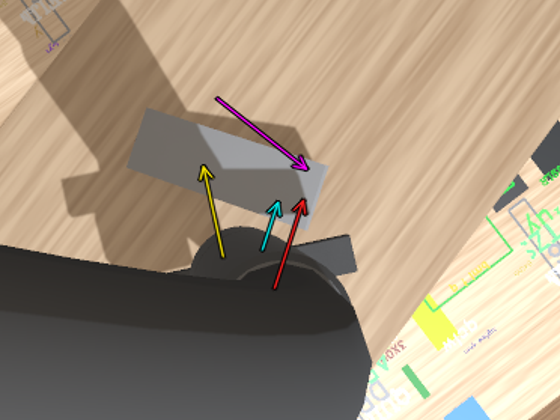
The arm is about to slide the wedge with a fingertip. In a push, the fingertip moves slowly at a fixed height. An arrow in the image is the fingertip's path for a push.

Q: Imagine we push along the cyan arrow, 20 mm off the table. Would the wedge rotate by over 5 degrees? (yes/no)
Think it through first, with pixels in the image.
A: The push goes from (262, 250) to (278, 202).
In the image, it goes mostly up.
The center of mass is at (246, 174).
The push's line passes right of the center of mass.
Pushing up, right of the center of mass, turns it counterclockwise.
Answer: yes
